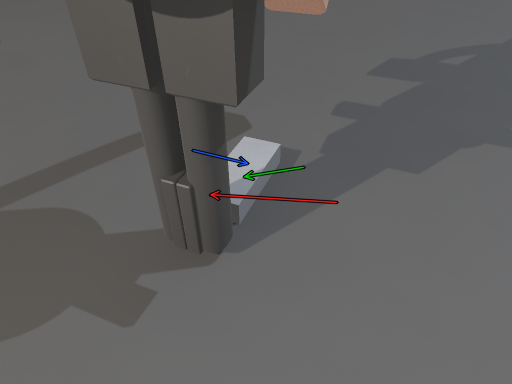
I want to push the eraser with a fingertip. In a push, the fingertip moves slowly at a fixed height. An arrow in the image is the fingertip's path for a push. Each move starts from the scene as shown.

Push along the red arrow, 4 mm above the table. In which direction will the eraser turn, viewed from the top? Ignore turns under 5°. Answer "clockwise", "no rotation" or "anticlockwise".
clockwise

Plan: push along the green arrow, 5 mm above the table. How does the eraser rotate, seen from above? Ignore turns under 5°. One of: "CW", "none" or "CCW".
CCW

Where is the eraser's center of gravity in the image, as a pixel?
[242, 176]
